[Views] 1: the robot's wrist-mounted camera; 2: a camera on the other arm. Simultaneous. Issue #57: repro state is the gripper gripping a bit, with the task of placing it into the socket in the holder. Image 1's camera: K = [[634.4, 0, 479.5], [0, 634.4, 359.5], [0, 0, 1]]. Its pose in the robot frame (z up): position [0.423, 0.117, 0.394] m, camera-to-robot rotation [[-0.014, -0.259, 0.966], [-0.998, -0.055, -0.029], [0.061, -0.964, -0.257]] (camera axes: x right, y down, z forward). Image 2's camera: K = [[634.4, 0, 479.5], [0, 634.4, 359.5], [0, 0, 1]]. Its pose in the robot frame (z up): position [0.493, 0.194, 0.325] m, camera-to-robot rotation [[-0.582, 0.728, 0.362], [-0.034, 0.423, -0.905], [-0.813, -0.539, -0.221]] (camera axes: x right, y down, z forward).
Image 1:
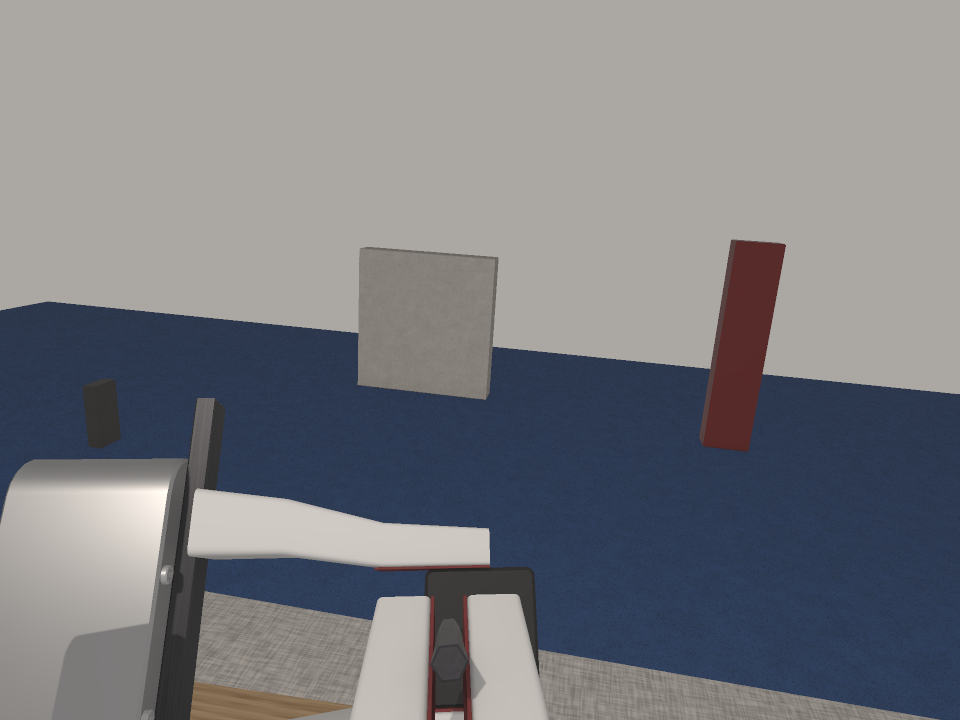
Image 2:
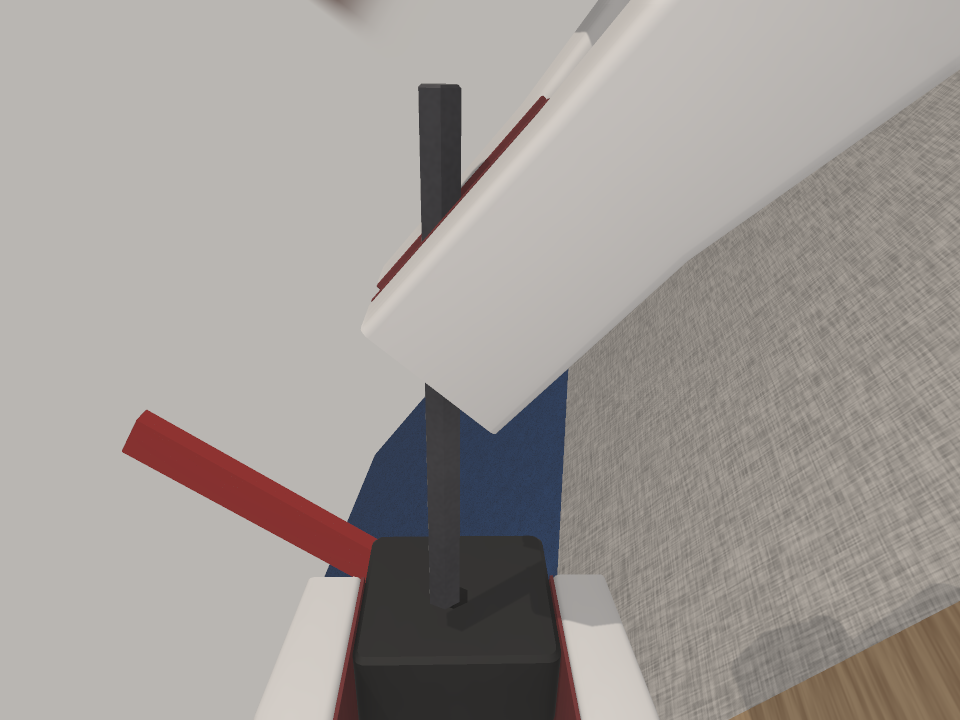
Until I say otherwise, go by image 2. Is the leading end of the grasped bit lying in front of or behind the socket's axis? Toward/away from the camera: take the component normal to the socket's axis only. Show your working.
Tip at [444, 597], socket at [453, 596]
Gap along the axis ≈ 6.7 mm
Pushed straight in, it lands at [444, 627]
Its miss has a component of 30.9 px toward the viewer
Scale that way ≈ 4.49 px/mm
Offset = 30.9 / 4.49 = 6.9 mm
=> In front
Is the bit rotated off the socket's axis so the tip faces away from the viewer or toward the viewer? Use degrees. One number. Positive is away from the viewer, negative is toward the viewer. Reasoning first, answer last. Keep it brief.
Tip at [444, 597]
50 mm back along its center line: [441, 314]
If it were straight, that would be at [441, 314]
The difference has a component of 0.0 px away from the viewer
At about 2.73 px/mm, that's 0.0 / 2.73 = 0.0 mm
Its rear end leans asin(0.0 / 50) = 0° that way
=> 0
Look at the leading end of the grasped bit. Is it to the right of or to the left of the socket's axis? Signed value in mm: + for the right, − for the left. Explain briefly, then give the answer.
Tip at [444, 597], socket at [453, 596]
Gap along the axis ≈ 6.7 mm
Pushed straight in, it lands at [444, 627]
Its miss has a component of 8.9 px to the left
Scale that way ≈ 5.74 px/mm
Offset = 8.9 / 5.74 = 1.6 mm
=> -1.6
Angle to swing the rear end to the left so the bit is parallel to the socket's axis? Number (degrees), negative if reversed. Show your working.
Tip at [444, 597]
50 mm back along its center line: [441, 314]
If it were straight, that would be at [441, 314]
The difference has a component of 0.0 px to the right
At about 7.61 px/mm, that's 0.0 / 7.61 = 0.0 mm
Its rear end leans asin(0.0 / 50) = 0° that way
=> 0
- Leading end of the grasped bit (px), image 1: [449, 628]
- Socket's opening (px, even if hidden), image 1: [475, 632]
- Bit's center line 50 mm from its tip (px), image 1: [449, 646]
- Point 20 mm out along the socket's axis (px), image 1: [478, 638]
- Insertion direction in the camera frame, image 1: [-0.05, 0.34, 0.94]
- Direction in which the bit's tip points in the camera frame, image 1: [-0.05, 0.34, 0.94]
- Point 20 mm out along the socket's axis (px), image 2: [453, 506]
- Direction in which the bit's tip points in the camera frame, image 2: [-0.02, 0.91, 0.42]
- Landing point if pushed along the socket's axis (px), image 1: [449, 627]
